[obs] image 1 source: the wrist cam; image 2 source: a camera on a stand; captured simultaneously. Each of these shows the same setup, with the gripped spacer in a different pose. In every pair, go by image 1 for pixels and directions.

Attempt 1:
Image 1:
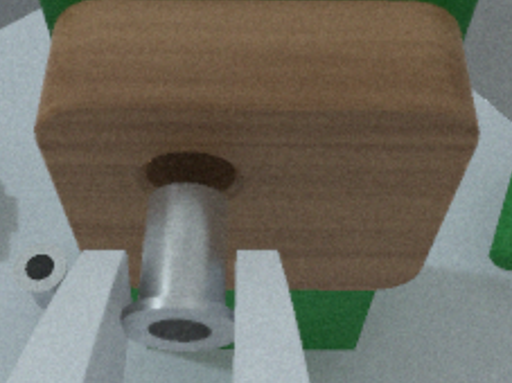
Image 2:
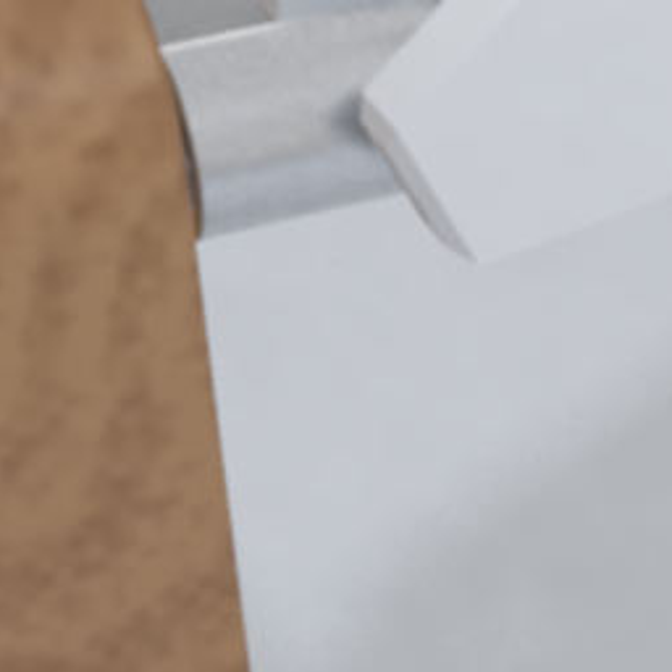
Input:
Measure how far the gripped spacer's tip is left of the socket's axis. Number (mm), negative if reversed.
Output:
0.1

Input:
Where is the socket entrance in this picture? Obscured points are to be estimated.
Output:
(190, 181)

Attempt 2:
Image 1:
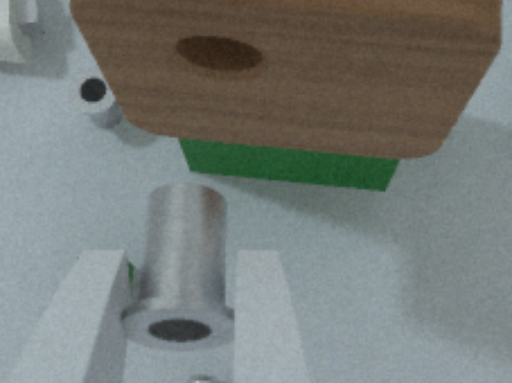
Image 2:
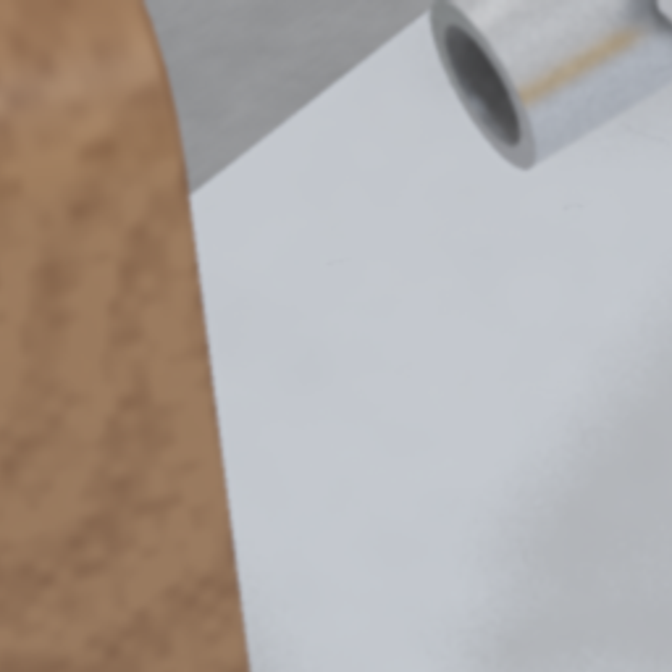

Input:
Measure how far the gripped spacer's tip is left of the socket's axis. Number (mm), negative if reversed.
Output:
2.3

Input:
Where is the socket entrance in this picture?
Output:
(218, 59)

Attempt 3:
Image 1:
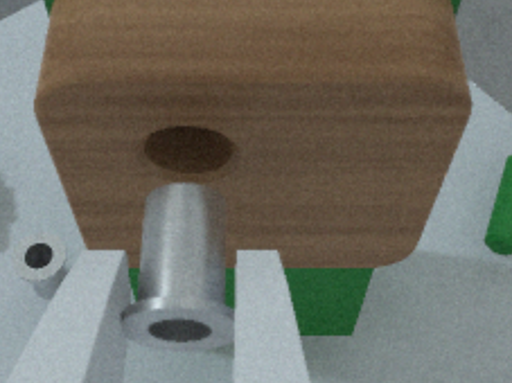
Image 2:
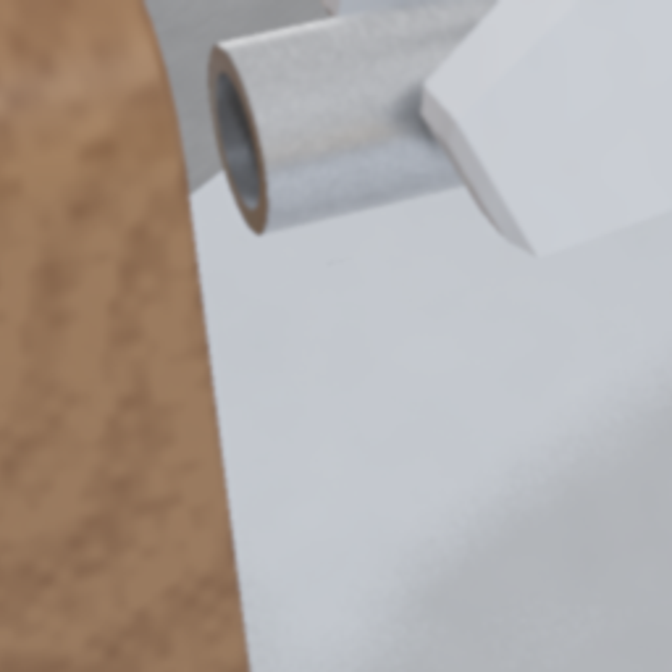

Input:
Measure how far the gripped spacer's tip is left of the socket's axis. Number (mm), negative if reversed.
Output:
0.0

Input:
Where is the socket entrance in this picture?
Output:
(188, 156)

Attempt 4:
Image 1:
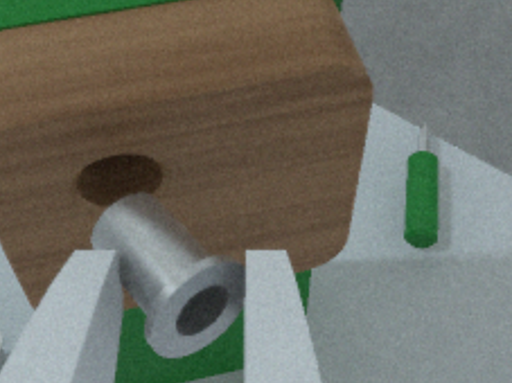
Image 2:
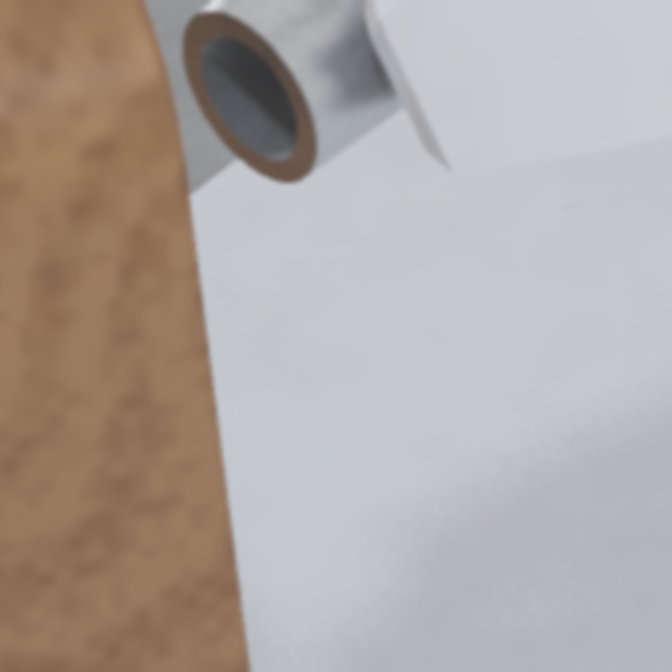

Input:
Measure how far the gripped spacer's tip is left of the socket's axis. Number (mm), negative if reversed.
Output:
0.1

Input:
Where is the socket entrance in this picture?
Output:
(121, 187)

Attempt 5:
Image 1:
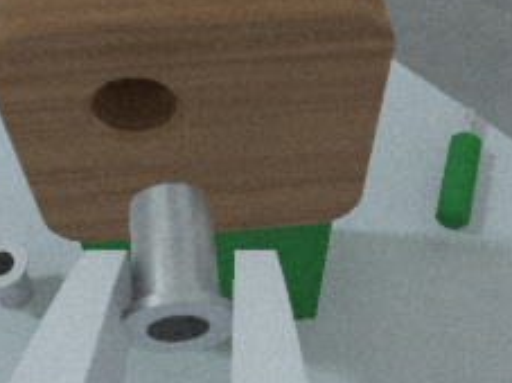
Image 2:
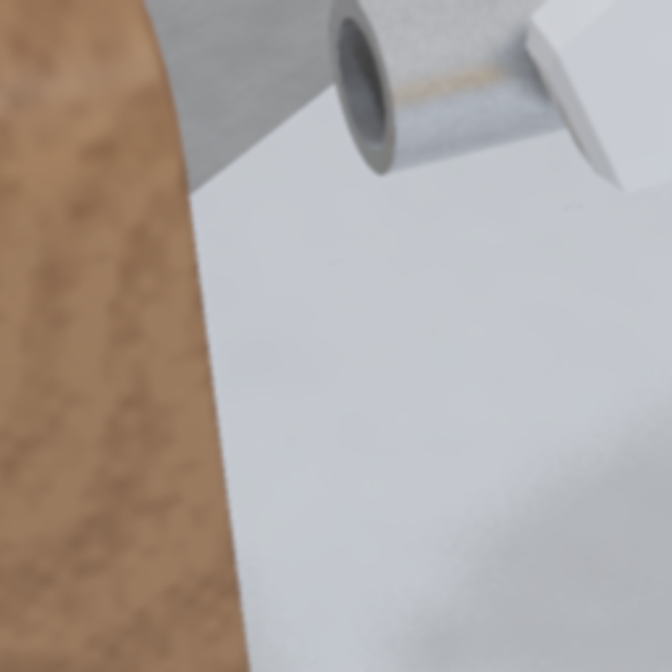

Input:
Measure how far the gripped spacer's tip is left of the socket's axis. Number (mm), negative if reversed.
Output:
-6.6

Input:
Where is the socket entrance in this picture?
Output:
(134, 111)
